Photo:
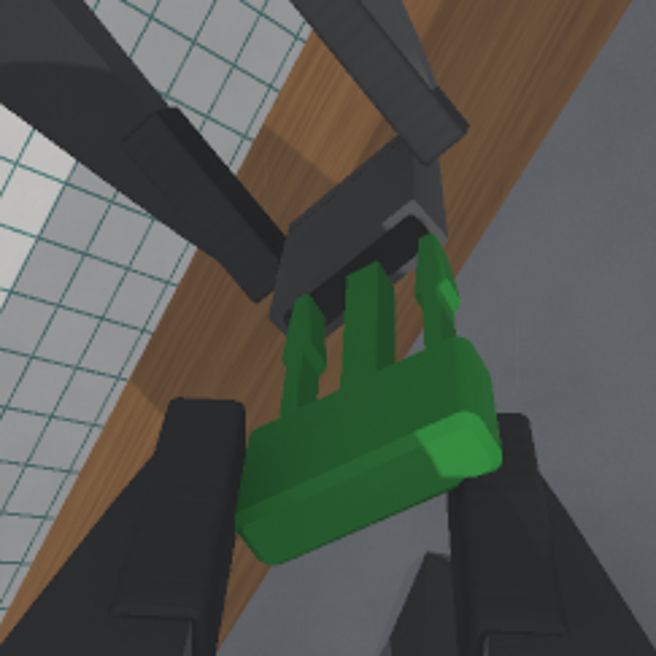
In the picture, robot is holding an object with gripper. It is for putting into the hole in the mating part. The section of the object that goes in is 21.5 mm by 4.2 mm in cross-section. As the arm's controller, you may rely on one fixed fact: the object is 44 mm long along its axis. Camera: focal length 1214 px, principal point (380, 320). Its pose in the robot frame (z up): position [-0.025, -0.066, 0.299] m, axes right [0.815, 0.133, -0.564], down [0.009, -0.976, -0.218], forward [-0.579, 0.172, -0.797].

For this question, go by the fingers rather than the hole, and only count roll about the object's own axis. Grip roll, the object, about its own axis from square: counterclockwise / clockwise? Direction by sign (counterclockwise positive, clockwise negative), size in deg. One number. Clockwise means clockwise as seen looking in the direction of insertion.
31.9
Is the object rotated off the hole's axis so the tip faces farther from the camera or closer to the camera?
closer
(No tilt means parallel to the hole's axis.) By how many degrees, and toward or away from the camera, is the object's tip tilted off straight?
4.2 degrees, toward the camera.
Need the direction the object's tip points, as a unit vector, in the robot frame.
[-0.51, 0.62, -0.60]
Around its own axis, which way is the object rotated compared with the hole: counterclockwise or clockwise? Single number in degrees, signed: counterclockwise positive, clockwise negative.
-11.7
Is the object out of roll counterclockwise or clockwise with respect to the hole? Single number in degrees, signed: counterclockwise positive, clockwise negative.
-11.7
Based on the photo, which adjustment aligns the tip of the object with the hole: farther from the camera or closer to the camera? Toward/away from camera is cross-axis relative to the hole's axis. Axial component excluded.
farther
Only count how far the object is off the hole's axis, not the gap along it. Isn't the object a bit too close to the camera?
Yes
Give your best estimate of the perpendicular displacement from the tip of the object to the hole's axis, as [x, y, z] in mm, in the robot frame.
[-2.0, -1.9, 0.0]
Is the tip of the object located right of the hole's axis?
yes
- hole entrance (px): (357, 279)
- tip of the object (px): (371, 280)
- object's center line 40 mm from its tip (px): (366, 473)
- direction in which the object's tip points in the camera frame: [0.00, -0.48, 0.88]
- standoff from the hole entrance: 5 mm
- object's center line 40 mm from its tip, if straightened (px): (363, 446)
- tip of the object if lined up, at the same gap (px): (355, 295)
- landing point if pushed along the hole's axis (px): (371, 264)
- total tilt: 4.3°
